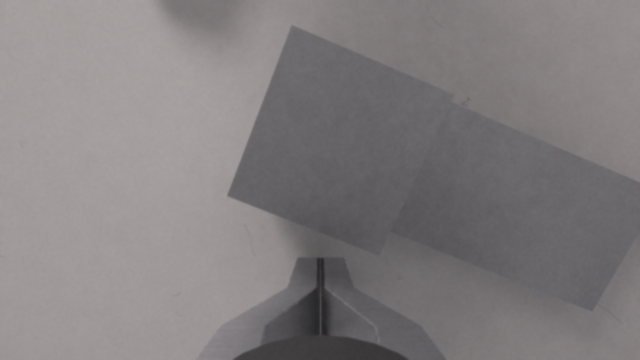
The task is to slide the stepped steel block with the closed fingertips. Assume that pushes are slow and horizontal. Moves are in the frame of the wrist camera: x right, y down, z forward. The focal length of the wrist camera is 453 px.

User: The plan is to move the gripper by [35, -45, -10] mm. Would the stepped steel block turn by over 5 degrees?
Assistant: Yes.
